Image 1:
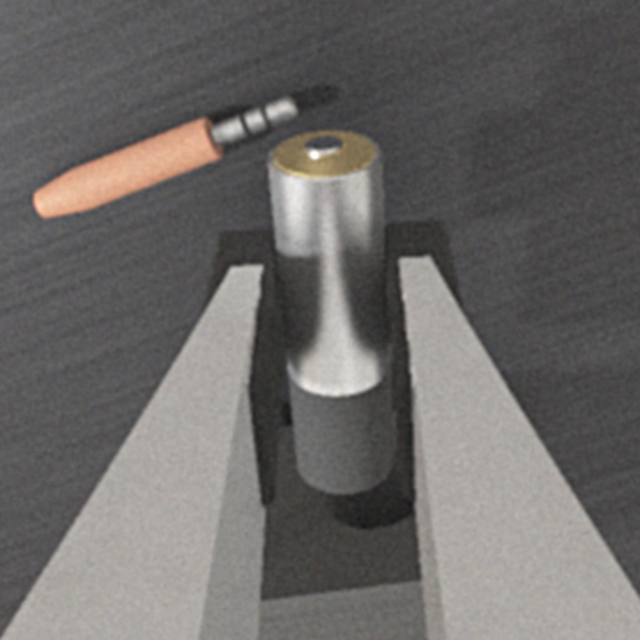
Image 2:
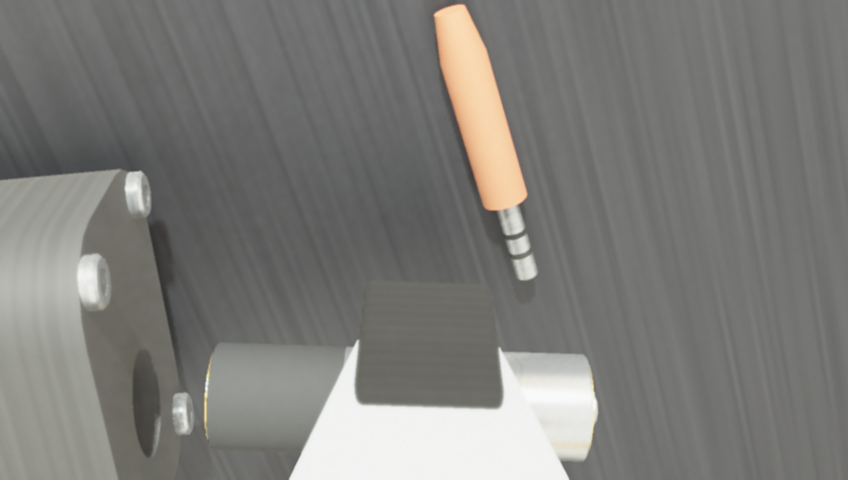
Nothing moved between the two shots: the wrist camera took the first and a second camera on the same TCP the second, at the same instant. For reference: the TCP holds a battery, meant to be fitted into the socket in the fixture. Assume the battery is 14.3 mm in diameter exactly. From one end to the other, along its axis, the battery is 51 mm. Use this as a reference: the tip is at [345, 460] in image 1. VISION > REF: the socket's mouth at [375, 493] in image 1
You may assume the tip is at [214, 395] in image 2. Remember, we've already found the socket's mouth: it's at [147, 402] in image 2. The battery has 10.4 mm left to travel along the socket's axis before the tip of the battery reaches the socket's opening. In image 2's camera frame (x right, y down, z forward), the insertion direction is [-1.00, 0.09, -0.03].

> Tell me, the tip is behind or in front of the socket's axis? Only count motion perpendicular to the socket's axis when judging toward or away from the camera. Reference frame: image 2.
in front
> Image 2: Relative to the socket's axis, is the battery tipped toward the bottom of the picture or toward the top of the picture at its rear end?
down
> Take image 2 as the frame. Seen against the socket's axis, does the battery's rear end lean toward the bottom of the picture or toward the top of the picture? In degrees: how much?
7° down
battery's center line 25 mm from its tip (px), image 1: [335, 317]
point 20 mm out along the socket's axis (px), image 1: [354, 384]
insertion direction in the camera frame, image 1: [0.17, 0.92, 0.35]
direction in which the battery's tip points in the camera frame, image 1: [0.06, 0.91, 0.41]
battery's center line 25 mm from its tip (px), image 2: [400, 401]
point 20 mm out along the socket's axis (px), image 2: [290, 388]
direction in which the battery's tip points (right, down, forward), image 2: [-1.00, -0.03, -0.02]
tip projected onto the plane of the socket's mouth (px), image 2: [136, 403]
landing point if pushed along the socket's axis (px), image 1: [357, 516]
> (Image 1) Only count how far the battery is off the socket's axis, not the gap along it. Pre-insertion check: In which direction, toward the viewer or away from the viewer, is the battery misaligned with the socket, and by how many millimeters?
Toward the viewer, 4.3 mm
